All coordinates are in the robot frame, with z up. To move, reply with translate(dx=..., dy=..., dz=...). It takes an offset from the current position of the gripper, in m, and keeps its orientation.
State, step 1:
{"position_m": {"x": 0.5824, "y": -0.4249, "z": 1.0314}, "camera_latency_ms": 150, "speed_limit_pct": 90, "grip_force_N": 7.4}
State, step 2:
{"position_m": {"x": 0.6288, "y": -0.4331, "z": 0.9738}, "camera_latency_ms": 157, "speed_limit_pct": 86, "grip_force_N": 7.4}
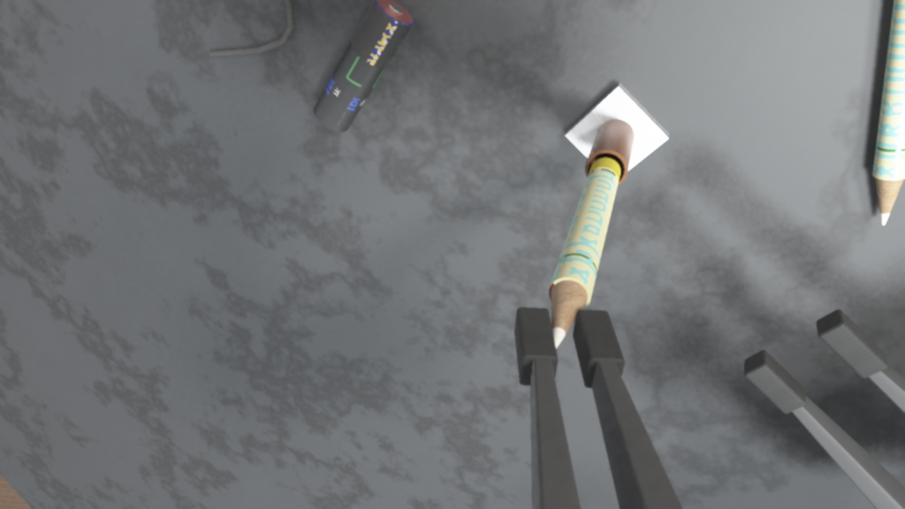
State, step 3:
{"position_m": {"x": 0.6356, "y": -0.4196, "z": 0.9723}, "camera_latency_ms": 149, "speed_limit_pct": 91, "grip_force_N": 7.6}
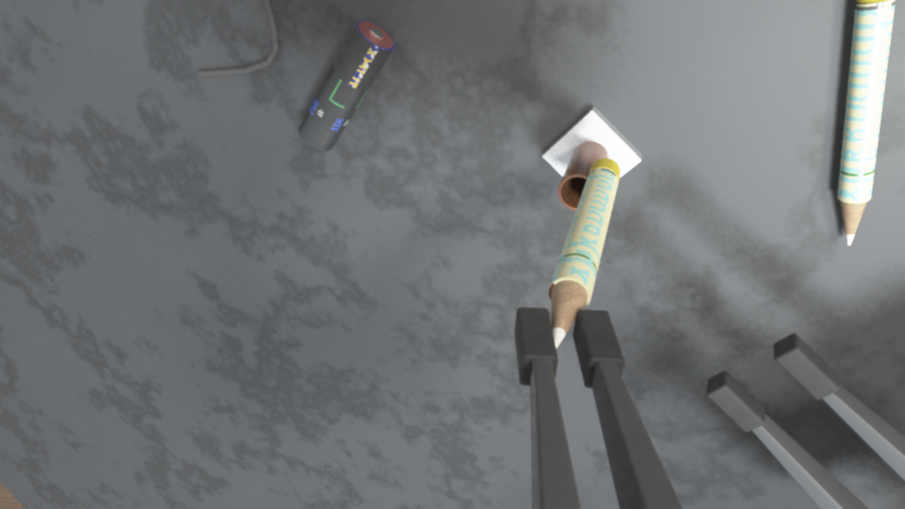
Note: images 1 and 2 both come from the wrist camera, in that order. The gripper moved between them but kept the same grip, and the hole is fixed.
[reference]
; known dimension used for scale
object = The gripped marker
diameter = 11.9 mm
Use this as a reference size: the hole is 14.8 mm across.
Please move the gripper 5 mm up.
translate(dx=0.0000, dy=0.0000, dz=0.0050)
